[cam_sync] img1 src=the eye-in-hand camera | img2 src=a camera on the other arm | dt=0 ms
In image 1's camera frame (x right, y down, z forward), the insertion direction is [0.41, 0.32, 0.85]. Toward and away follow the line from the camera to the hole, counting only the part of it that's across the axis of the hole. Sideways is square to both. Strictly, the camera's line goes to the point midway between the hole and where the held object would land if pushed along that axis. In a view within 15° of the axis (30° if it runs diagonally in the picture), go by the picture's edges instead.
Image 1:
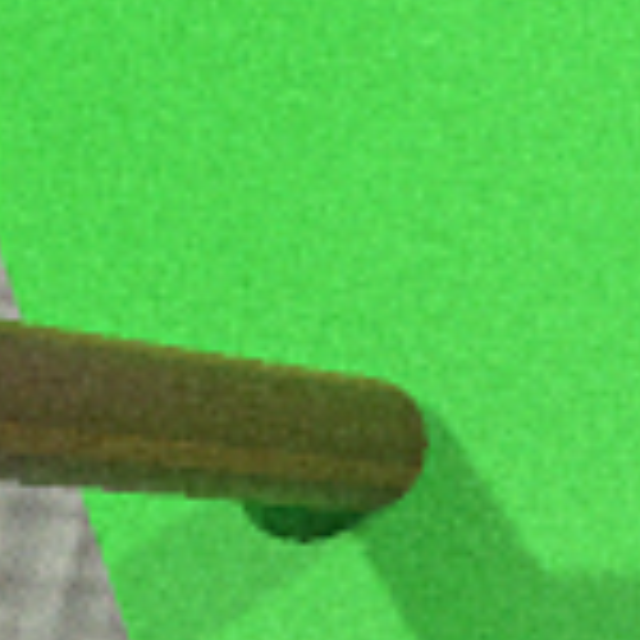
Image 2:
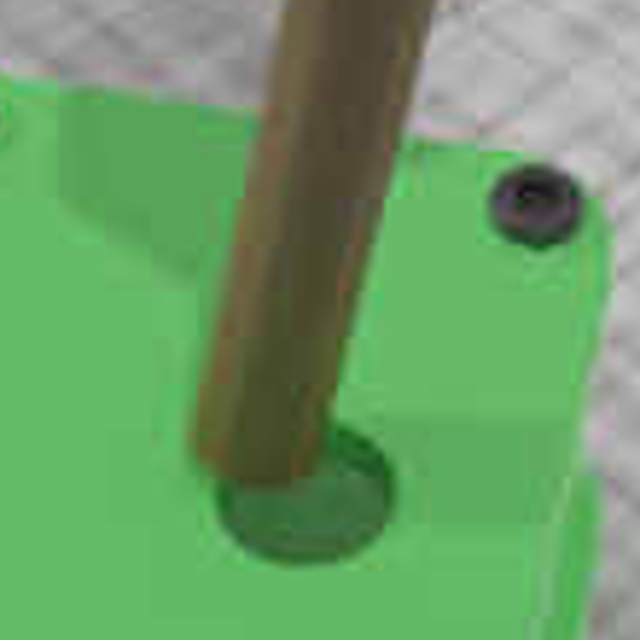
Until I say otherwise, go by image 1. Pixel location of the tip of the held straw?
[366, 444]
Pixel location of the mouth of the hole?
[316, 457]
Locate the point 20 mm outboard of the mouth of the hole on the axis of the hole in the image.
[173, 324]
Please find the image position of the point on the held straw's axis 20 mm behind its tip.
[203, 425]
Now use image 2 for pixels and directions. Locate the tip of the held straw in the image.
[254, 446]
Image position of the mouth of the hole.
[307, 493]
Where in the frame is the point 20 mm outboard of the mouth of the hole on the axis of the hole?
[286, 279]
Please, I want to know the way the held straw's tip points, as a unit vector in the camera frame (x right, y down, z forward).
[-0.29, 0.71, 0.64]
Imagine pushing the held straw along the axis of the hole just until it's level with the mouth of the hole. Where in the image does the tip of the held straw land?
[256, 461]
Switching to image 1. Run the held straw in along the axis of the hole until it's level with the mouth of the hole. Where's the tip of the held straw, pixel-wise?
[376, 453]
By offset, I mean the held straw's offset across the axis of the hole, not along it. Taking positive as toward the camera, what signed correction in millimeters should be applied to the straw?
-3.0 mm
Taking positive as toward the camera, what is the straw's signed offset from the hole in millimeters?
+3.0 mm
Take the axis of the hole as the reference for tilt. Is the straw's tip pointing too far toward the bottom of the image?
No
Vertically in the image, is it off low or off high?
High
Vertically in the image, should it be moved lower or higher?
Lower
